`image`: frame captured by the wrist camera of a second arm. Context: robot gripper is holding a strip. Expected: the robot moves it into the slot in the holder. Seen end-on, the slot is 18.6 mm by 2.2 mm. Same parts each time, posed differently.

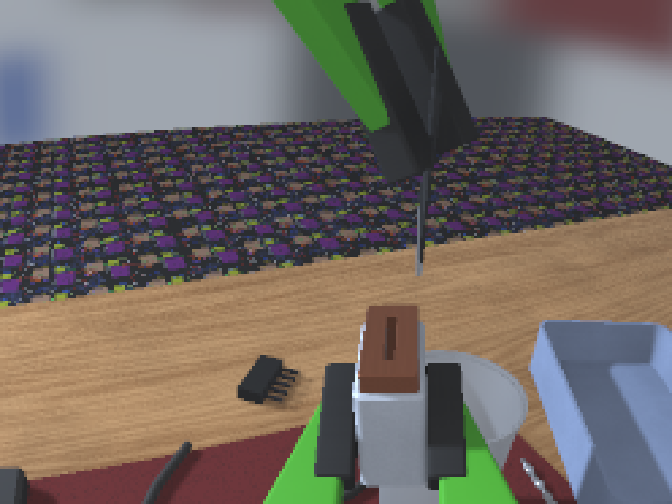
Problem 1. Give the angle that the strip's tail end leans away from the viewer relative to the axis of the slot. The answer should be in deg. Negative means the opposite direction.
-19

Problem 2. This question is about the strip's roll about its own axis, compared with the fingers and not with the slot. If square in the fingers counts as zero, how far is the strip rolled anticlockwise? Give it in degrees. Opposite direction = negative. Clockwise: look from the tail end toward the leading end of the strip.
29
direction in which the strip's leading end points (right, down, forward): [-0.07, 0.74, 0.67]

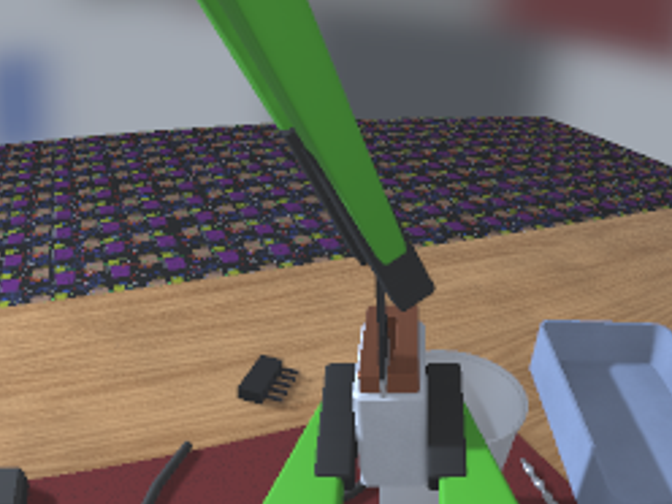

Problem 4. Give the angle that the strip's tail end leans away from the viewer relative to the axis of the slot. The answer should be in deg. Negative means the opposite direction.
5

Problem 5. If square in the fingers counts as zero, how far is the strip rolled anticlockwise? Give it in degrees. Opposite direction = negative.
-21

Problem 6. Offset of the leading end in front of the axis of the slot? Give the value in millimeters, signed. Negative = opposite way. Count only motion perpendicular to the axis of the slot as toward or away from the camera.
16
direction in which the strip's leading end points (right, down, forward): [0.03, 0.95, 0.32]

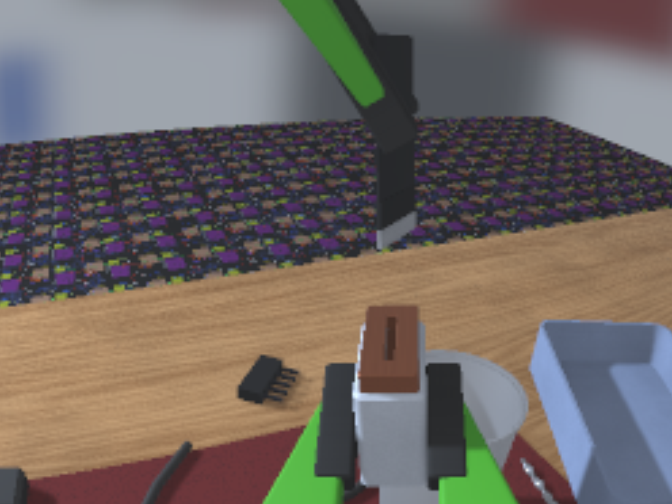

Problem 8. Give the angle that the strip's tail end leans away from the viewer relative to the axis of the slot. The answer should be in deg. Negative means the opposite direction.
7

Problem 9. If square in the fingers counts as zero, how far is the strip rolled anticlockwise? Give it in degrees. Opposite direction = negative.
-23

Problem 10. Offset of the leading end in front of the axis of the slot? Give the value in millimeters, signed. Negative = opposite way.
0
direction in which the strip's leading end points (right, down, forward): [0.01, 0.96, 0.28]

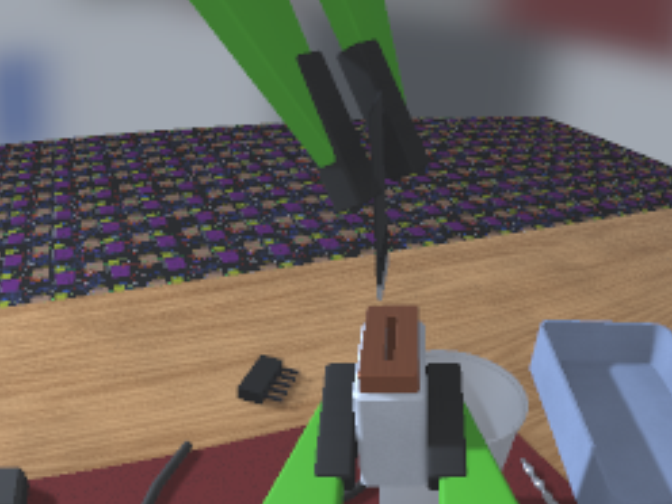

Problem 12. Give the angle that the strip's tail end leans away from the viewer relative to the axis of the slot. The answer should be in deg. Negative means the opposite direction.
-5

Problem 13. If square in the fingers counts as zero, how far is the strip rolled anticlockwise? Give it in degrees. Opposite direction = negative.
24

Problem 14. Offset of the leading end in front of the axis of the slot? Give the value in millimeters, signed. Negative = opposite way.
-7
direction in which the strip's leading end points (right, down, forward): [0.02, 0.88, 0.48]

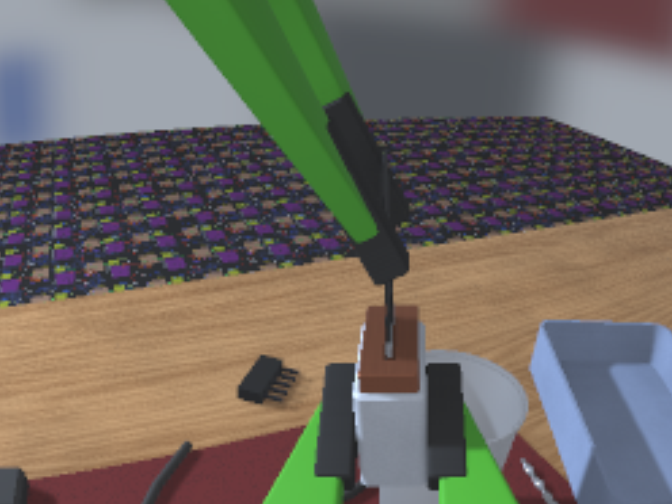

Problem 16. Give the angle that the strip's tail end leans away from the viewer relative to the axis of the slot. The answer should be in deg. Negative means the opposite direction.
0

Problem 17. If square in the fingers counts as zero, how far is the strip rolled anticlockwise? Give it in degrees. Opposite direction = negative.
0

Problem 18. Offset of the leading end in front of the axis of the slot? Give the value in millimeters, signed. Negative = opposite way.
0
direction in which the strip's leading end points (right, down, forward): [0.02, 0.92, 0.40]

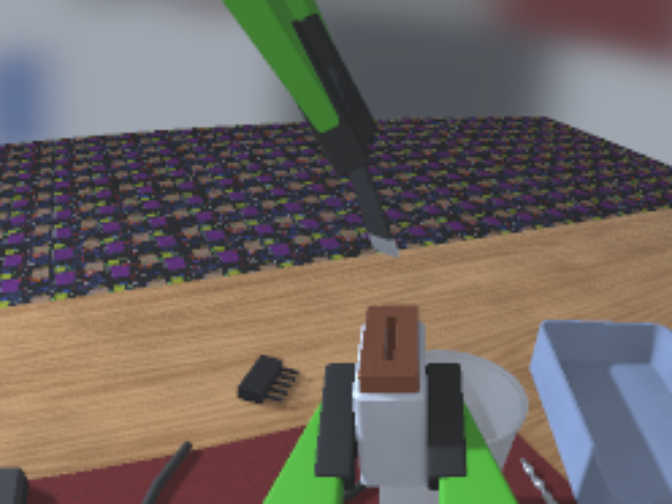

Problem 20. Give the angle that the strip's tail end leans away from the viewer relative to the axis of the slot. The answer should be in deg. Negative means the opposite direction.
13

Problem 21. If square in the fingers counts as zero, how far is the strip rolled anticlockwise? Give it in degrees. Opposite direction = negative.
24

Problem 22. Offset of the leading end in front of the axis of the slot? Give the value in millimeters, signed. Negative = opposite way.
-6
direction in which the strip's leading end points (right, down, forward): [0.31, 0.93, 0.18]

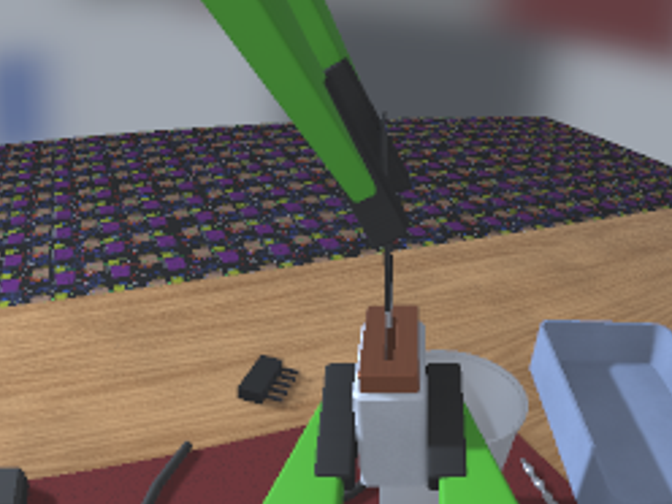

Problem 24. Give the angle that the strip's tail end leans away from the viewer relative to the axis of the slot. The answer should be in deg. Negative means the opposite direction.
0

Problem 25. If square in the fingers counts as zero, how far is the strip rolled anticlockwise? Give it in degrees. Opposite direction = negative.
0

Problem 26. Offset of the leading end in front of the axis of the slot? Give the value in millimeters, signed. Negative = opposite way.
0
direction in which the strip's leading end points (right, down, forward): [0.02, 0.92, 0.39]

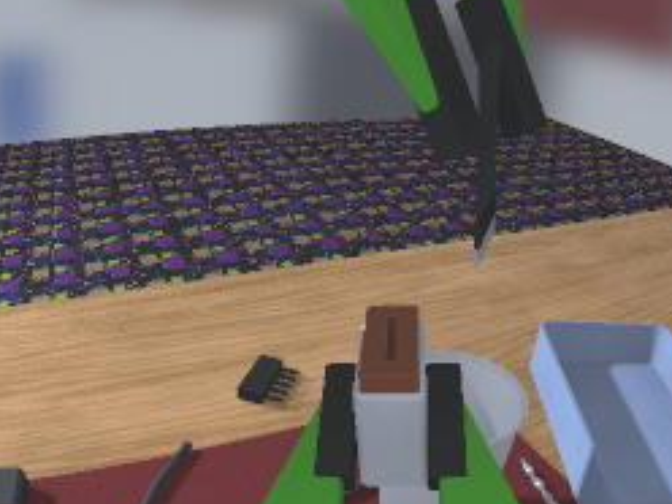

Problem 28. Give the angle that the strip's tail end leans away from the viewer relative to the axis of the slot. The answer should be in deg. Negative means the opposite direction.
-4

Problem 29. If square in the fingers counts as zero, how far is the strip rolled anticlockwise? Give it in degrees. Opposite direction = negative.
24
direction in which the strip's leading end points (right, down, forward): [0.02, 0.89, 0.45]
